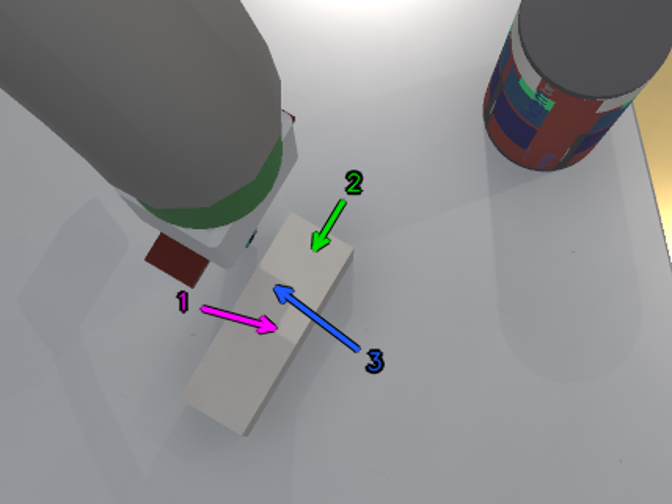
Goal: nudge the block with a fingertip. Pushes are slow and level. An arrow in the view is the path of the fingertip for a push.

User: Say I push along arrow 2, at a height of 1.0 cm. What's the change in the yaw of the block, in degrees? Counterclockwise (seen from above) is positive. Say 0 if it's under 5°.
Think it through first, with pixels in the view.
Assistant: The push goes from [342, 202] to [315, 248].
In the view, it goes mostly down.
The center of mass is at [269, 326].
The push's line passes through the center of mass.
Pushing down, through the center of mass, slides it with almost no turn.
Answer: 0
